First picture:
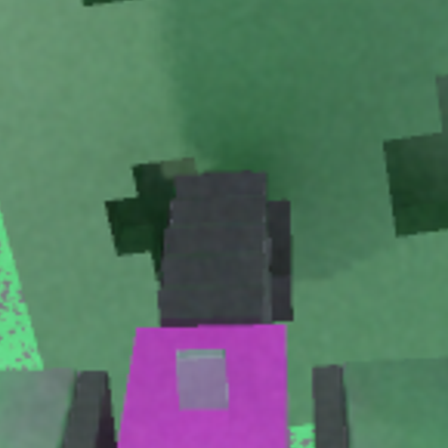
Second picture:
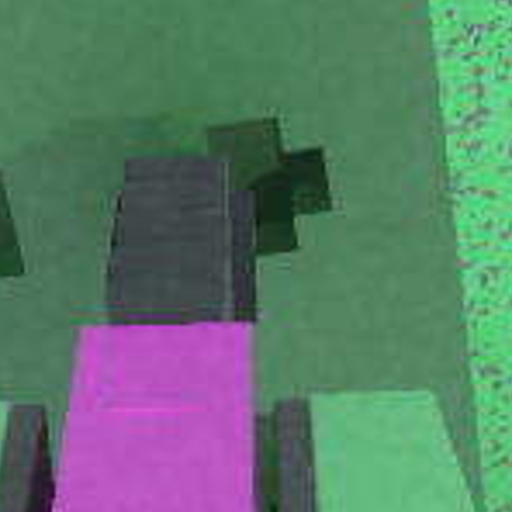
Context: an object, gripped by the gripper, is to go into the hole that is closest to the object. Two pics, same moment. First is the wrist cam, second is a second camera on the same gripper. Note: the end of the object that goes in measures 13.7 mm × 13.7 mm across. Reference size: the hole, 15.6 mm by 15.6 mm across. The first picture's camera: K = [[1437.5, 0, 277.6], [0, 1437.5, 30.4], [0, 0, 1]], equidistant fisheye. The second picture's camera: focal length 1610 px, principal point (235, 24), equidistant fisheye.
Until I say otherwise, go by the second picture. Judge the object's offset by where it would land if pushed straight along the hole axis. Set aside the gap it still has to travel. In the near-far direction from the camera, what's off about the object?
It's too far from the camera.
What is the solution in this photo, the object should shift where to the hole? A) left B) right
B
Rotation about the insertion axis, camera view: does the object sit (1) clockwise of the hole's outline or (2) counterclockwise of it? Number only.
1
